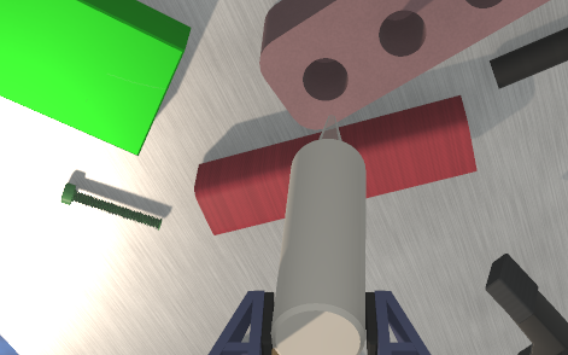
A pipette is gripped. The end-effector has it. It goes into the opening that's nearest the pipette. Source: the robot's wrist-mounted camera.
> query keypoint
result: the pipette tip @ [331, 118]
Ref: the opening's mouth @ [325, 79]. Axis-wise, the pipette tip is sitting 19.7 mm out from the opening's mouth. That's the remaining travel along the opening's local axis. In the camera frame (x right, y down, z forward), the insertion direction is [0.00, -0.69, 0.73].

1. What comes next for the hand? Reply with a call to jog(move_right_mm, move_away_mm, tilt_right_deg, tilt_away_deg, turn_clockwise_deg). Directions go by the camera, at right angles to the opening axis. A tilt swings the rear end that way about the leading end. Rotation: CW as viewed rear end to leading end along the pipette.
jog(-1.6, -1.8, 2, -1, 0)
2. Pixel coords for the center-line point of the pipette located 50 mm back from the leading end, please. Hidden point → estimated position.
[324, 226]
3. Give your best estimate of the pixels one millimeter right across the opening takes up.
3.4
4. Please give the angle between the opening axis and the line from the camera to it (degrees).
26°
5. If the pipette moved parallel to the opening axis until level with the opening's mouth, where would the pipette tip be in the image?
[331, 85]
